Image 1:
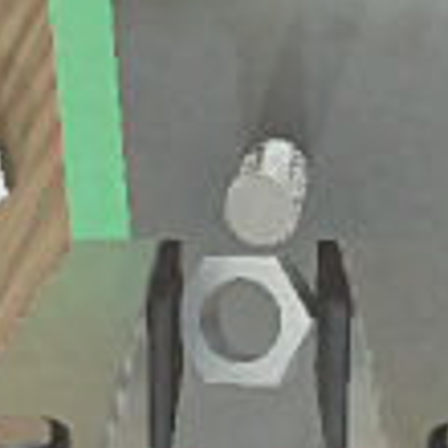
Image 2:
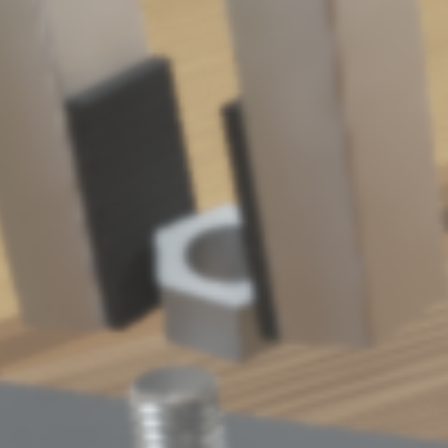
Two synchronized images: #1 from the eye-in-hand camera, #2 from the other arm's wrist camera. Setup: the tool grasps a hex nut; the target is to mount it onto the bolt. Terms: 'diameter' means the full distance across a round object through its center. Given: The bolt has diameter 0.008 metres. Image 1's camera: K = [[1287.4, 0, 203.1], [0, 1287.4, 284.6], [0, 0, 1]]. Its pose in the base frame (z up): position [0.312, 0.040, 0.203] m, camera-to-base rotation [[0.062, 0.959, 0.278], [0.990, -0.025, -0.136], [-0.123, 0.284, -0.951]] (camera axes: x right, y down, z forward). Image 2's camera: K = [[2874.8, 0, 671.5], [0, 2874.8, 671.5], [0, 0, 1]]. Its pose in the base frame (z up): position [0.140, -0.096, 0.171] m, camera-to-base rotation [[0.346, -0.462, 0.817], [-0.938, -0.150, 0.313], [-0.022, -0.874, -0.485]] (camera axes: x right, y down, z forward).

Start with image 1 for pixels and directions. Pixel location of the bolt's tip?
(261, 211)

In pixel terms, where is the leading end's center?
(258, 315)

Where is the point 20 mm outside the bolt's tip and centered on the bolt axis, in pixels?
(243, 262)

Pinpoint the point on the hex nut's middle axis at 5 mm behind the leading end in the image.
(245, 319)

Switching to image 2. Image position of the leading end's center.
(235, 314)

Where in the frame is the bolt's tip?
(173, 381)

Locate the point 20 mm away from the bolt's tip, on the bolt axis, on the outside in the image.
(148, 162)

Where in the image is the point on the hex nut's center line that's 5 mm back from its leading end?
(232, 270)

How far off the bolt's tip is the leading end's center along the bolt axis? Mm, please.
2.2 mm

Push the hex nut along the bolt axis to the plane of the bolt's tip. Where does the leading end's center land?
(237, 337)

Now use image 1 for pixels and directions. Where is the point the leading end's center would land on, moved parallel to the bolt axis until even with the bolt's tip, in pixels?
(259, 309)

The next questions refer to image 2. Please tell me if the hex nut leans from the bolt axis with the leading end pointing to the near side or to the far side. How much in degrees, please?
far side, 17 deg

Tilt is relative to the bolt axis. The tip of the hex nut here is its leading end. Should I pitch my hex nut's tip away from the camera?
No.

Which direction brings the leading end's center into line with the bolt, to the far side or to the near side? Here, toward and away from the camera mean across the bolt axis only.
near side

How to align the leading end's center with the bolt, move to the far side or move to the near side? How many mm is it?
near side, 8.9 mm

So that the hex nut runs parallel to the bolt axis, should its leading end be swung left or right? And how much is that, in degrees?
right, 2 deg

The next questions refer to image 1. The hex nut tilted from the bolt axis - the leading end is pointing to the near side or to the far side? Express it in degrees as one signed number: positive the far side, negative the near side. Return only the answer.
10

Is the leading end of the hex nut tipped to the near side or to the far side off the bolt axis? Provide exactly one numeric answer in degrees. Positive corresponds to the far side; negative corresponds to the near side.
10
